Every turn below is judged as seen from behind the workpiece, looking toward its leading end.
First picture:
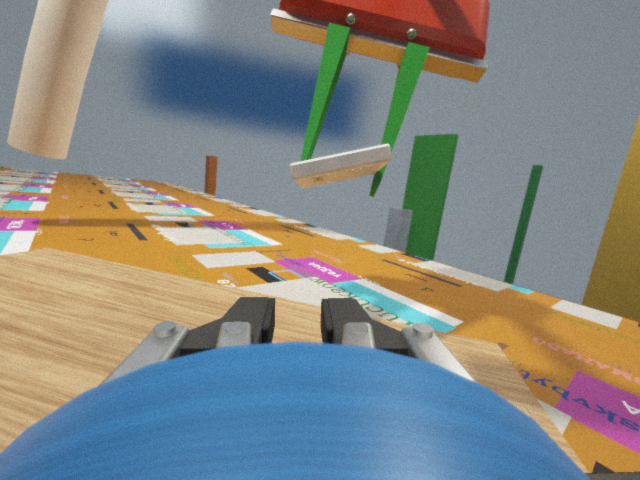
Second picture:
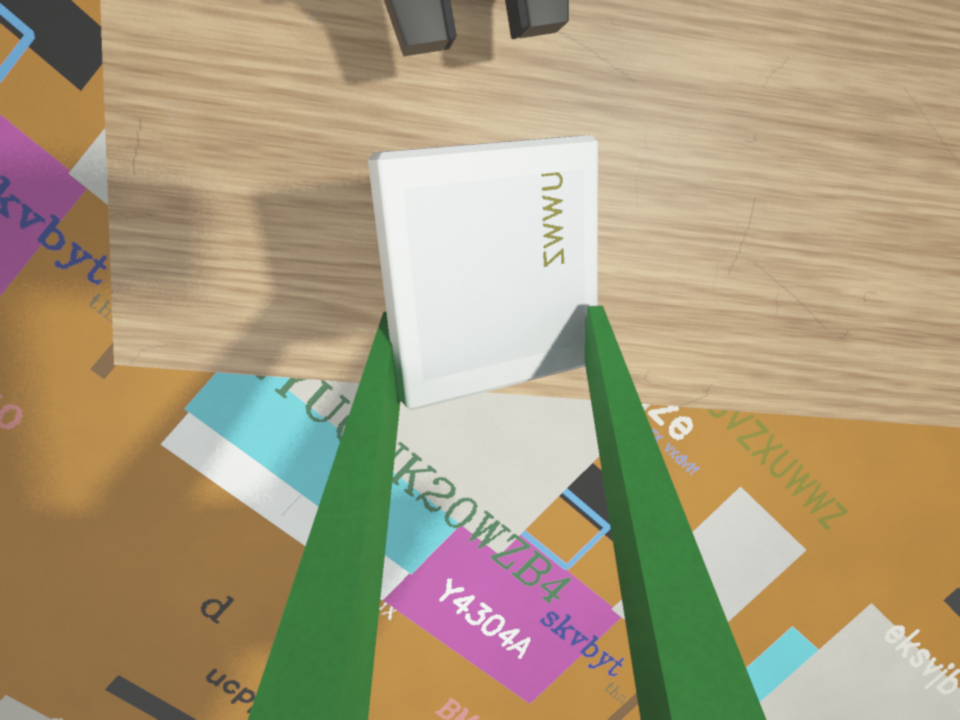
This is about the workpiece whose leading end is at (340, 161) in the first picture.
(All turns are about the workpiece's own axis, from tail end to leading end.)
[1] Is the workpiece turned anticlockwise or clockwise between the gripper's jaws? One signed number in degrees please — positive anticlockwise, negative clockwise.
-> -26
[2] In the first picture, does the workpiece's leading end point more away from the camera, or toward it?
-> toward
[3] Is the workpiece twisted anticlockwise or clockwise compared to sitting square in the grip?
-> clockwise
